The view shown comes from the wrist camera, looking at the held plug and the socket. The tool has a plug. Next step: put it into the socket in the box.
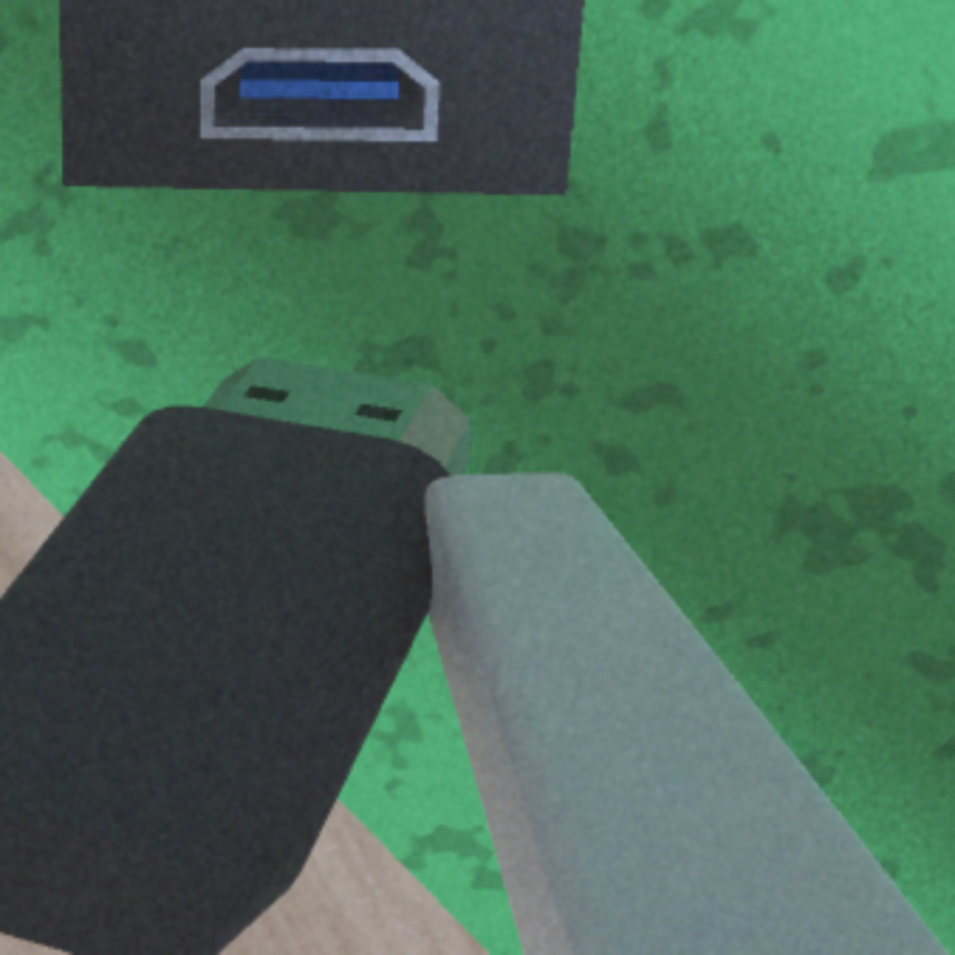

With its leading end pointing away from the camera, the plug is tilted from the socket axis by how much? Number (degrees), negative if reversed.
+6

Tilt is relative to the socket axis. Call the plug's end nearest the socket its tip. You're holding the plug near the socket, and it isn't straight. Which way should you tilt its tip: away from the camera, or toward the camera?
toward

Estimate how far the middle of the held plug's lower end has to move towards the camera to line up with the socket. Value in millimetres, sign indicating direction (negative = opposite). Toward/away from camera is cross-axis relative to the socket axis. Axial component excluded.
-0.6

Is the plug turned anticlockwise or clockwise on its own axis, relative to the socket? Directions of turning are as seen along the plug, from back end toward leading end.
Anticlockwise

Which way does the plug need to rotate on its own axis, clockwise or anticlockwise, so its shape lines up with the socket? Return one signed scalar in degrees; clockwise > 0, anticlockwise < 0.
+3

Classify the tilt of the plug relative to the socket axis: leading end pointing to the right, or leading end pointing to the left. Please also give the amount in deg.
Right, 18 deg

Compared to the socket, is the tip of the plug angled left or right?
Right.

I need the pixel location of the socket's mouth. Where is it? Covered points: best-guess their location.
x=319, y=94

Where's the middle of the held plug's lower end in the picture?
x=344, y=404

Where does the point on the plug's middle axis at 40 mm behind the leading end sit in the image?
x=62, y=847

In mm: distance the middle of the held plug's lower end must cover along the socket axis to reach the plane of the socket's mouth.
40.2 mm

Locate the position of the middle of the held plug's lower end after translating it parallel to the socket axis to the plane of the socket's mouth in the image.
x=323, y=86
